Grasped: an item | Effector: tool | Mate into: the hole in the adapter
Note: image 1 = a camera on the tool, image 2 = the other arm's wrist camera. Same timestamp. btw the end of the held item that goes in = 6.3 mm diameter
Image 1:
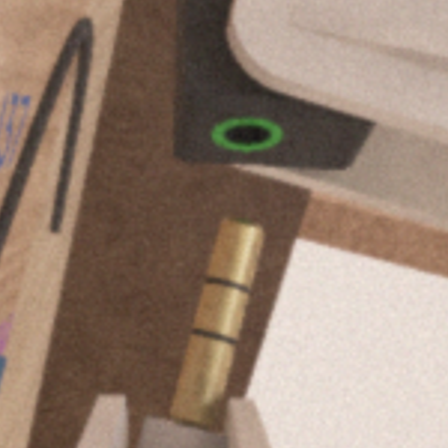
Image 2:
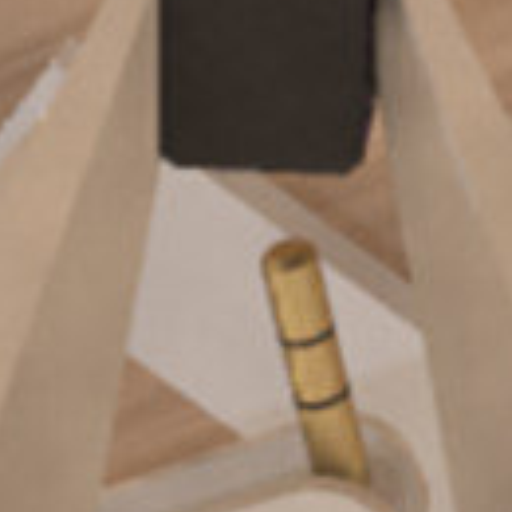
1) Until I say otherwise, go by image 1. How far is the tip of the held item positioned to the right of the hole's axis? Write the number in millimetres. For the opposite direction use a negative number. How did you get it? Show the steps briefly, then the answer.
Tip at (244, 221), hole at (247, 134)
Gap along the axis ≈ 12.1 mm
Pushed straight in, it lands at (244, 144)
Its miss has a component of 2.8 px to the left
Scale that way ≈ 6.95 px/mm
Offset = 2.8 / 6.95 = 0.4 mm
Answer: -0.4
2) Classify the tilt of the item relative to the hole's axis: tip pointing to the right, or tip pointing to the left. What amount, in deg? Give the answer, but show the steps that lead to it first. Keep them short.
Tip at (244, 221)
30 mm back along its center line: (190, 427)
If it were straight, that would be at (243, 430)
The difference has a component of 54.3 px to the left
At about 7.33 px/mm, that's 54.3 / 7.33 = 7.4 mm
Its back end leans asin(7.4 / 30) = 14° that way, so its tip points to the right
Answer: 14° right
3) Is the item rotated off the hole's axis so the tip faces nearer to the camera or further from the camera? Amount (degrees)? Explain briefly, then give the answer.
If it were straight, the item would be seen about 68° from end-on
It's seen about 79° from end-on
Its back end leans 79 - 68 = 11° further from the camera, so its tip points nearer to the camera
Answer: 11° nearer
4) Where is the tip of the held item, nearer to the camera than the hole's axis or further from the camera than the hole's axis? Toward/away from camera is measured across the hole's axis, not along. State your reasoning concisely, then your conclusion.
Image 1: tip at (244, 221), hole at (247, 134)
Image 2: tip at (286, 248), hole at (258, 134)
Let g be the gap along the axis, d the offset away from image 1's camera, and s the offset to the right in image 1
s ≈ -0.4 mm
In image 1 it looks 12.3 mm out along the axis: 0.9 g + 0.44 d = 12.3
In image 2 it looks 3.1 mm across the axis (right is positive): 0.96 d - 0.26 s = 3.1
Solving: g = 12.1 mm, d = 3.1 mm
Answer: further
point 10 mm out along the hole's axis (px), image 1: (247, 199)
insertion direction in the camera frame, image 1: [0.02, -0.95, 0.30]
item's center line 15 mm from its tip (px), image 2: (316, 372)
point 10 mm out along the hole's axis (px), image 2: (257, 227)
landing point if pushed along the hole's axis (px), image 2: (288, 135)
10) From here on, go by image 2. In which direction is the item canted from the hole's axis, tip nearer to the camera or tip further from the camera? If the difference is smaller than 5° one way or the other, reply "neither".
nearer
